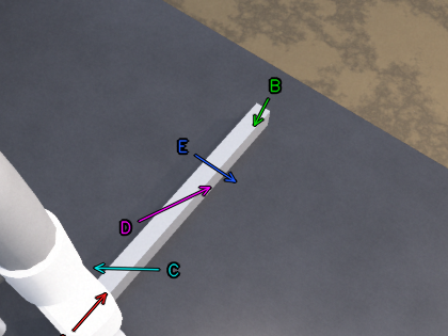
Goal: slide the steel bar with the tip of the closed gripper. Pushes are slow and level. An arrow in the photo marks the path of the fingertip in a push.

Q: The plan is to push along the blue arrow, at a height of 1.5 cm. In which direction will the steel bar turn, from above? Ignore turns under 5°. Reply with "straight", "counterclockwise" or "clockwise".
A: clockwise
